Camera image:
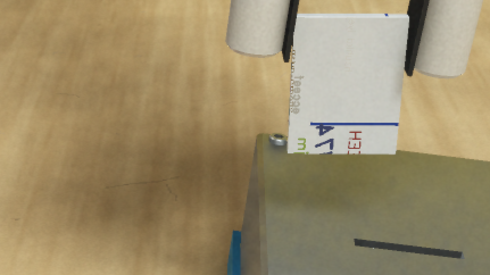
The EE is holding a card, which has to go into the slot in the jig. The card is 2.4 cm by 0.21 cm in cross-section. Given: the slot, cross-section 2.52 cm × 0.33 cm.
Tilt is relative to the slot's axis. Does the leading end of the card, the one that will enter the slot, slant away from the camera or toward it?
away
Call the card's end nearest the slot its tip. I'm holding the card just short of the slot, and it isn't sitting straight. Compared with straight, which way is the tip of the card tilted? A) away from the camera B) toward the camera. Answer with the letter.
A
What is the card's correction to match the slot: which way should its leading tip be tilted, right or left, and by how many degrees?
Left, 6 degrees
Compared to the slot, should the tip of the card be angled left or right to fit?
Left.
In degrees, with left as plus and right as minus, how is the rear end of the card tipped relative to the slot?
+6°
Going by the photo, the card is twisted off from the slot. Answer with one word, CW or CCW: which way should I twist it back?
CW
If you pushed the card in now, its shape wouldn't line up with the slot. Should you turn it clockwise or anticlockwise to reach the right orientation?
Turn it clockwise.
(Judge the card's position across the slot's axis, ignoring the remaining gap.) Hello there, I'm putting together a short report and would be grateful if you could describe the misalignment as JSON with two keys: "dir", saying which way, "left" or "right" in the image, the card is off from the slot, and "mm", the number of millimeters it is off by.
{"dir": "left", "mm": 19}
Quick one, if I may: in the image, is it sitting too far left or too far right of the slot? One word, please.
left
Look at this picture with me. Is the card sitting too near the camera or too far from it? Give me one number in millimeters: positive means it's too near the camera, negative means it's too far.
-1 mm
